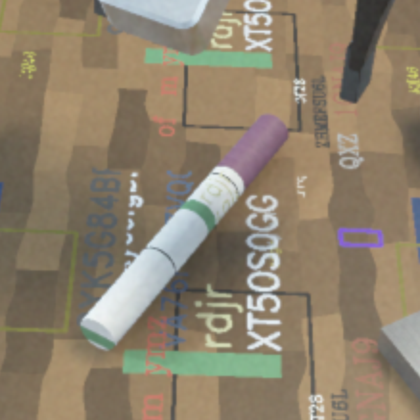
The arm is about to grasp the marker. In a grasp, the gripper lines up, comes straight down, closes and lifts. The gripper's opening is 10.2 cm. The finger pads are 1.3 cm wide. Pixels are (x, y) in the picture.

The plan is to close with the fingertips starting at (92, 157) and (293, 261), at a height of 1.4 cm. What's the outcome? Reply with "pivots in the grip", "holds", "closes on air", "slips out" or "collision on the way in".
slips out
